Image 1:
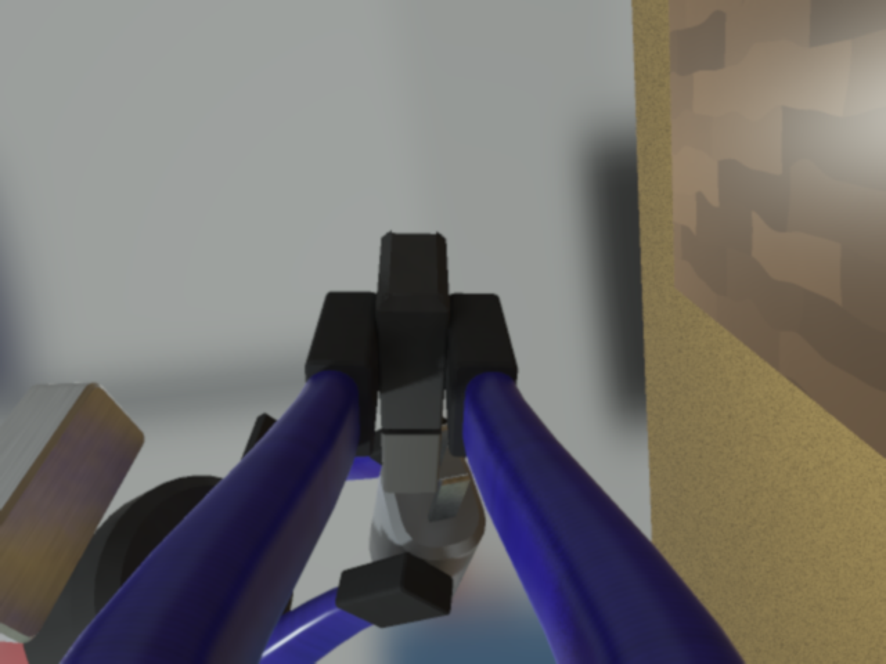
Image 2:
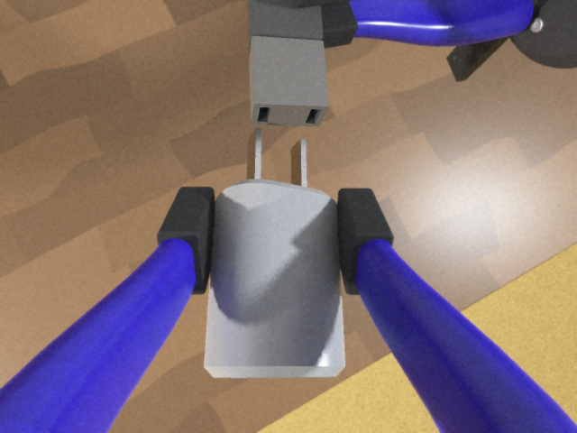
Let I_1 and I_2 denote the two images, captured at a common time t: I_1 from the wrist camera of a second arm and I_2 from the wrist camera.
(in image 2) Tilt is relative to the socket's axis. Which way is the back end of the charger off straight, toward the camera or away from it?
Toward the camera, by 7°.
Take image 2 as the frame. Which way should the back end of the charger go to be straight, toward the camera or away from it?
Away from the camera, by 7°.
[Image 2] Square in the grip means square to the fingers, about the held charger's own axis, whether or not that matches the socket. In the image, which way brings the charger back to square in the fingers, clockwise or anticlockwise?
anticlockwise
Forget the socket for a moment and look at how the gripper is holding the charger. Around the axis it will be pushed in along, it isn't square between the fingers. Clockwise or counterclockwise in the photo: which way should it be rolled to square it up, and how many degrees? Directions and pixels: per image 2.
counterclockwise, 23 degrees
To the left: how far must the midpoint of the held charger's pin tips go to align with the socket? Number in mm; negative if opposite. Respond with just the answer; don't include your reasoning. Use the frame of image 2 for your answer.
-3.4
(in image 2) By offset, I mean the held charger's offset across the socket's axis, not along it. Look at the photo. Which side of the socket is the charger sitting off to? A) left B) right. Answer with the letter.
A
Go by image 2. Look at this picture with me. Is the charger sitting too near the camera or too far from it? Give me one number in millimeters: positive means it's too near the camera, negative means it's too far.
-7.0 mm
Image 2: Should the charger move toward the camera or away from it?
toward
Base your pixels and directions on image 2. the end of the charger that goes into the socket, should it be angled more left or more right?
left
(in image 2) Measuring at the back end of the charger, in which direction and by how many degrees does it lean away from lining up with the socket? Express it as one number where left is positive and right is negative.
+2°
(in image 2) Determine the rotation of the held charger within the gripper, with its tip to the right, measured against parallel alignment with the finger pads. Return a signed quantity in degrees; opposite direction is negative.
0
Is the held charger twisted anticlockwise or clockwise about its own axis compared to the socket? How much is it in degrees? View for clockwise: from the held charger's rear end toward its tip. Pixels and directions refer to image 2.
15° clockwise
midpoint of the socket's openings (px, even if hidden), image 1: (411, 453)
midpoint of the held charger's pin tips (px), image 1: (446, 452)
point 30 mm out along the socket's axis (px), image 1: (410, 526)
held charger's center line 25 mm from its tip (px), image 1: (429, 506)
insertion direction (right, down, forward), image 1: [0.04, -0.72, -0.69]
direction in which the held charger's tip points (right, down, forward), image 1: [0.16, -0.67, -0.73]
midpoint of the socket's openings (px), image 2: (288, 115)
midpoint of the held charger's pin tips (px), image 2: (276, 138)
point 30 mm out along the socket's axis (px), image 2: (295, 231)
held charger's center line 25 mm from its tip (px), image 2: (276, 225)
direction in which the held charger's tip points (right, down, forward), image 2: [0.00, -0.93, 0.36]
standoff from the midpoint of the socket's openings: 2.8 mm
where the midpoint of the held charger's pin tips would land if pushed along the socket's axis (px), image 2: (276, 128)
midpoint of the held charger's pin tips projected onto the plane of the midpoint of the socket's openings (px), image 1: (446, 444)
